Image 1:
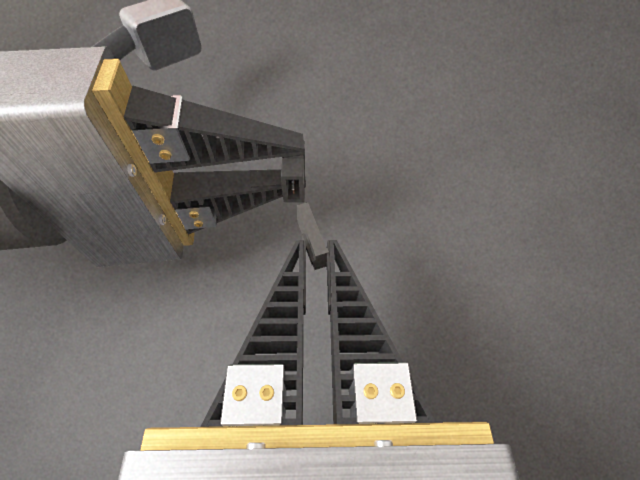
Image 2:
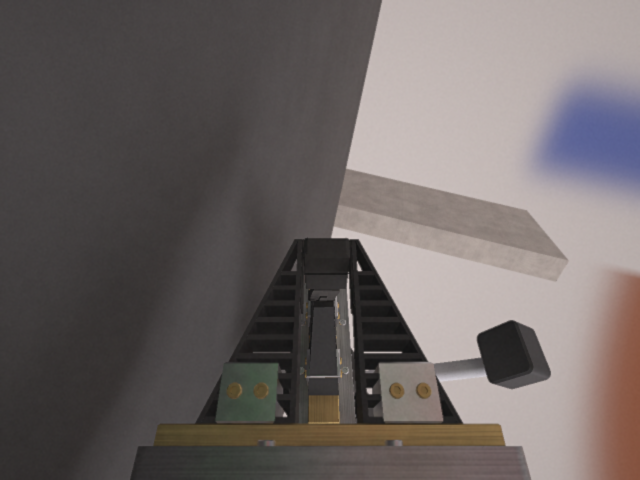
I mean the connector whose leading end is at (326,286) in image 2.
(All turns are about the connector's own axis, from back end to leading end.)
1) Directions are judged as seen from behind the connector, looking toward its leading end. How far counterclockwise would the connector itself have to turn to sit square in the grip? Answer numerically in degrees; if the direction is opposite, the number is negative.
0.9
